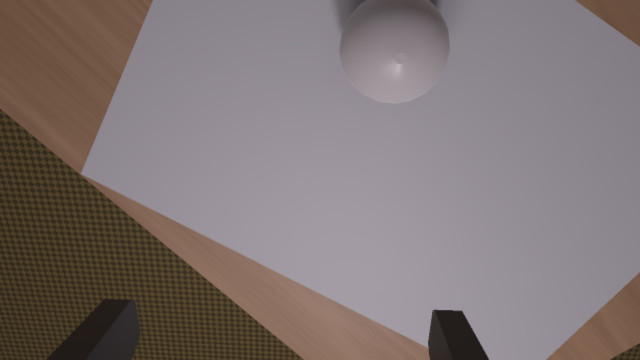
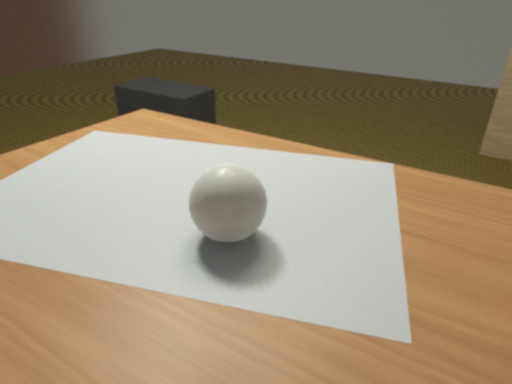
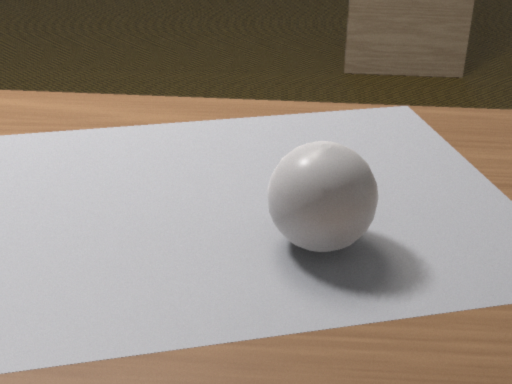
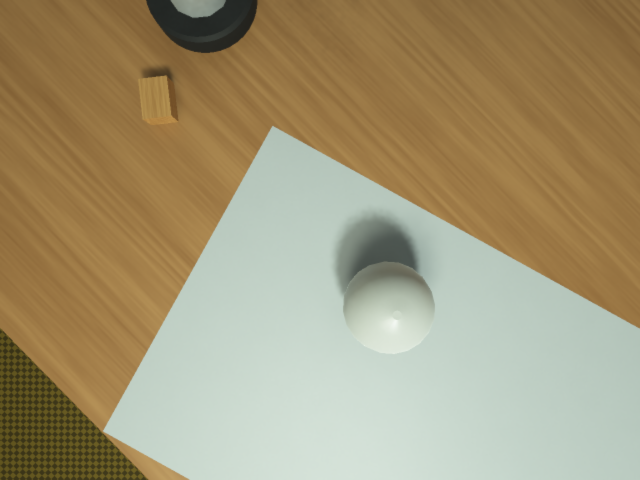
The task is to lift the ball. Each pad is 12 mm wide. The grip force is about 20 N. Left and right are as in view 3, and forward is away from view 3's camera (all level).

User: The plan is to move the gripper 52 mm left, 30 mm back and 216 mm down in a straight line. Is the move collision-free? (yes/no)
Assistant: yes
